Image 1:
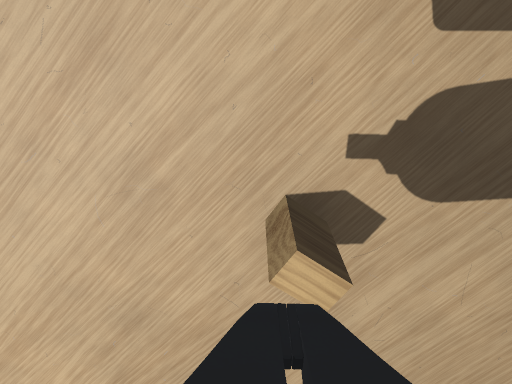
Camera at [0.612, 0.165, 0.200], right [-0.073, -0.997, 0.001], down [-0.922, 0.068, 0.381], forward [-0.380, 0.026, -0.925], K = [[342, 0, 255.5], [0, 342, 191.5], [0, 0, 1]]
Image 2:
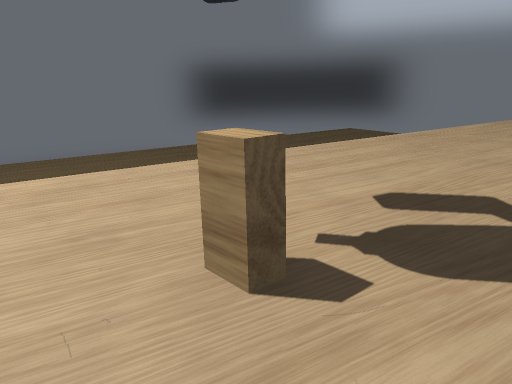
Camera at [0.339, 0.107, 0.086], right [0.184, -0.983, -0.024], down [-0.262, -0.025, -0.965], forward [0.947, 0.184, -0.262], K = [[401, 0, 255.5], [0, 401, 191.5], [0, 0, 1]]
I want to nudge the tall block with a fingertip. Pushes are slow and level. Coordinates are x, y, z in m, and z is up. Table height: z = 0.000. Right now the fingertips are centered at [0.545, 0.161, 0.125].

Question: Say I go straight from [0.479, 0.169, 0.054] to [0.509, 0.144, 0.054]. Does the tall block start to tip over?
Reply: Yes
